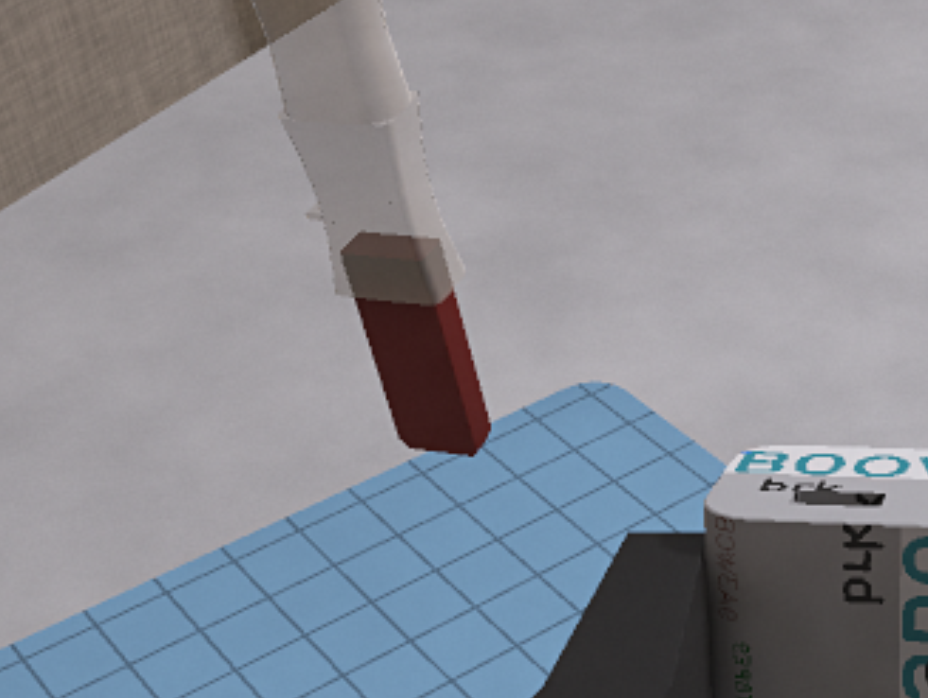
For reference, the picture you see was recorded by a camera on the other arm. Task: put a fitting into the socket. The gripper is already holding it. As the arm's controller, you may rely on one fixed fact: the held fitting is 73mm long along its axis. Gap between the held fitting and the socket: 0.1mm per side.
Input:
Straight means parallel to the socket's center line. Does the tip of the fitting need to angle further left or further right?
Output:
Further left
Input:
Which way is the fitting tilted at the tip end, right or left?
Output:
Right
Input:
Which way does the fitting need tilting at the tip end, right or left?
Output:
Left
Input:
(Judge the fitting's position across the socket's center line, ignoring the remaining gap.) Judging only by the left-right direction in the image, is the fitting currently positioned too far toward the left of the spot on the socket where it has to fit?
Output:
Yes
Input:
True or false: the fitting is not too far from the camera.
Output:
False
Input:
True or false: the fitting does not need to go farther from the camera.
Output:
True
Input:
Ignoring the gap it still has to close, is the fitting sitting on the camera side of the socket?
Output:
No
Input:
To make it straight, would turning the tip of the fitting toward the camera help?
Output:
Yes
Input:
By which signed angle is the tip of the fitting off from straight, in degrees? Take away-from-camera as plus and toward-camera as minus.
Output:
+19°
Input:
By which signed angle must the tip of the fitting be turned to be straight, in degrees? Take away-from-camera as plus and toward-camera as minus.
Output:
-19°
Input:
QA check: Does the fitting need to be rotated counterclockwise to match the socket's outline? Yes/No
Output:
Yes
